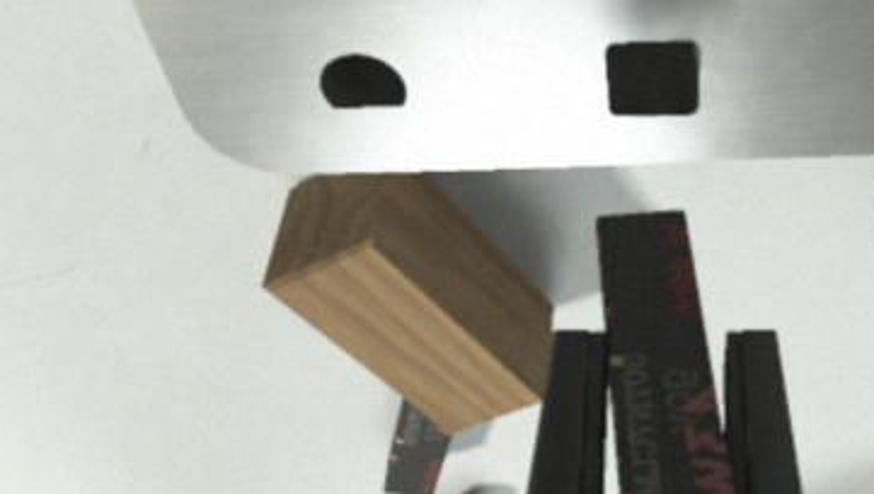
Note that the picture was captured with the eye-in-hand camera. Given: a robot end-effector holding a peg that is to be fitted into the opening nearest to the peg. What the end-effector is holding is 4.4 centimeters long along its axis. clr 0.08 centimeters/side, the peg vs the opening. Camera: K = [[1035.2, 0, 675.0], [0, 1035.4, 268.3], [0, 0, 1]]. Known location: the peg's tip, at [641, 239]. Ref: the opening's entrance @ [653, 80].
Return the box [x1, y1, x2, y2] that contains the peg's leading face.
[601, 209, 678, 267]
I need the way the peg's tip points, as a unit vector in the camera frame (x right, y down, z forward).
[-0.11, -0.74, 0.66]
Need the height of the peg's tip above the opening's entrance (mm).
21.8
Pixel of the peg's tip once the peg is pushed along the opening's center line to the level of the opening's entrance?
[637, 126]
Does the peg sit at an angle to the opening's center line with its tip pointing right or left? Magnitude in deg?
4 degrees left
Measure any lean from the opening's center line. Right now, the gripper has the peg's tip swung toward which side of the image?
Left
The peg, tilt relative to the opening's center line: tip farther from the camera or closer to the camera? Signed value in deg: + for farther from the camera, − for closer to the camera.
0
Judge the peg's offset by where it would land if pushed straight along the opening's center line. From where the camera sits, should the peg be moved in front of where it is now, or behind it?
in front
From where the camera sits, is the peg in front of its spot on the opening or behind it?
behind
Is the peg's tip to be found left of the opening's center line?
yes
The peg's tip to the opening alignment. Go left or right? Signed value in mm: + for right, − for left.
2.5
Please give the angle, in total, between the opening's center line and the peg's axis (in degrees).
4
